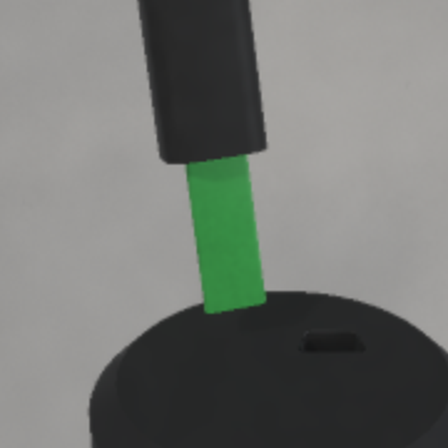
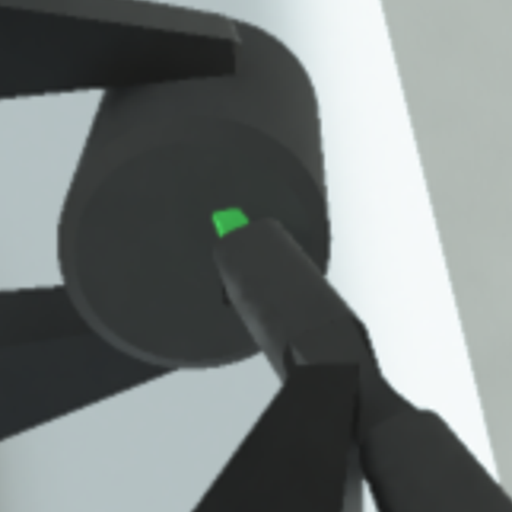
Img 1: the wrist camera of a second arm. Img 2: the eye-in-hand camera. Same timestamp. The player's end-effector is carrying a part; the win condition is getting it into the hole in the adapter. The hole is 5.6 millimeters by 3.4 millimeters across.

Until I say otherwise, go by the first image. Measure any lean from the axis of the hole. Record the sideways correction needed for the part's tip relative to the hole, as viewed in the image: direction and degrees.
Left, 6.8°

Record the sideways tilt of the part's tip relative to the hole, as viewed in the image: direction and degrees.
Right, 6.8°

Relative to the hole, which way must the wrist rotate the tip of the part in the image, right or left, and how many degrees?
Left, 6.8 degrees

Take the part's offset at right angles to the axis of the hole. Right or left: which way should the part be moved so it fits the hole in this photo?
right

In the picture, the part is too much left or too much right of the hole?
Too much left

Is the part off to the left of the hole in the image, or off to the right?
It's off to the left.

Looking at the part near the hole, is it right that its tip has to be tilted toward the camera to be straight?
No
